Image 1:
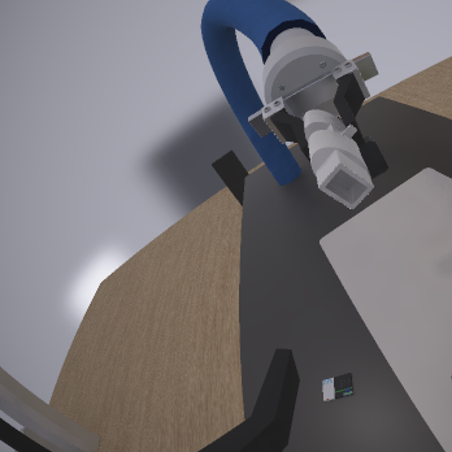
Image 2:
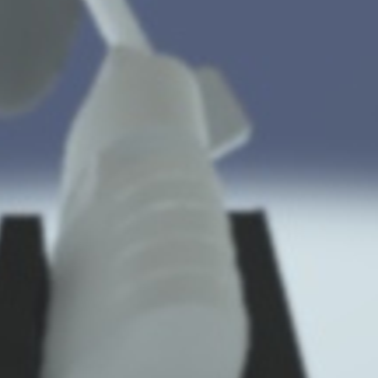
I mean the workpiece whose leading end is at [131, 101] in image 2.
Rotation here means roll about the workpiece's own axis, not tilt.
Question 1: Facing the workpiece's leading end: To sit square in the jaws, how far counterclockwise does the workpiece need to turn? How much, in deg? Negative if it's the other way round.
-23
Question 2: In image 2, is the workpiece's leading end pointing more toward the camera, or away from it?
away
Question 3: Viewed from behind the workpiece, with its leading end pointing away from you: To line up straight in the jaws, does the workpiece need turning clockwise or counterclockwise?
counterclockwise
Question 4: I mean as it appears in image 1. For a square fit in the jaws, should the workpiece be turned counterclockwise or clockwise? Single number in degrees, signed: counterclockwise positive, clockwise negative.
-23
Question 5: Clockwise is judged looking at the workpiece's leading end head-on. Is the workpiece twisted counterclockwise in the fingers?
yes
